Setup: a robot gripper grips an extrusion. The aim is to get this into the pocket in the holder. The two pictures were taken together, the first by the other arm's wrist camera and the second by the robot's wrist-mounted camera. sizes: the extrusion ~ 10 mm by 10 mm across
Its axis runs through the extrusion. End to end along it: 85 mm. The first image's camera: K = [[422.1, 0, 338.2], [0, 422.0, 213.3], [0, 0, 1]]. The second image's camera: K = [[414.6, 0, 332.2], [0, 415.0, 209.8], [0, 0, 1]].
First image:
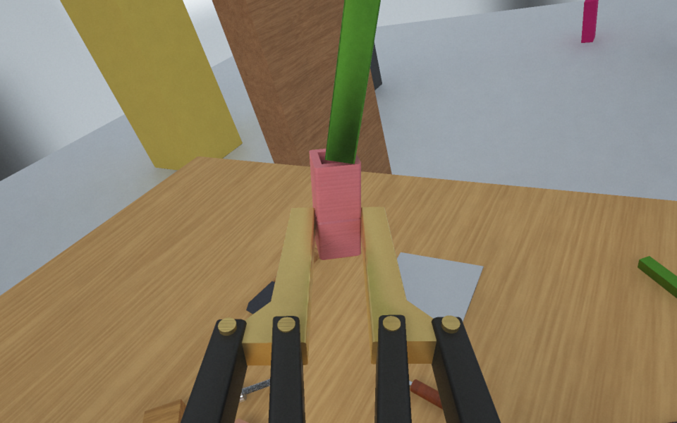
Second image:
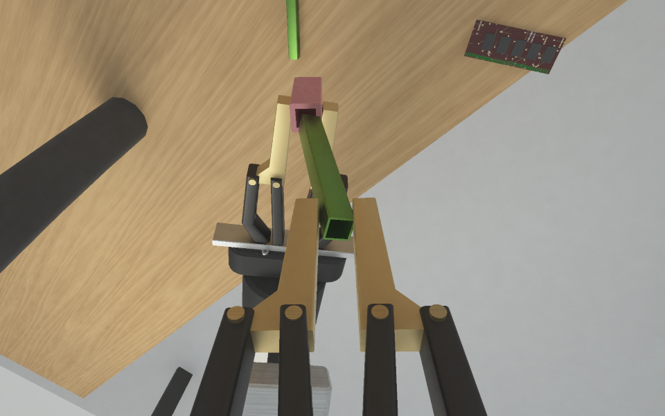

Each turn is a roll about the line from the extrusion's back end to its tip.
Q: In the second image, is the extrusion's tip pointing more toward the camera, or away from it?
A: Away
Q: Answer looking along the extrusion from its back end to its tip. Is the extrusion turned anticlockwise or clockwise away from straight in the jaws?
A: Clockwise
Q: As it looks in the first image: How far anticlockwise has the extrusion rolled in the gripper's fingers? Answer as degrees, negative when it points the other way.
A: -14
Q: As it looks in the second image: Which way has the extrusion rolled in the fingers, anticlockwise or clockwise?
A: Clockwise
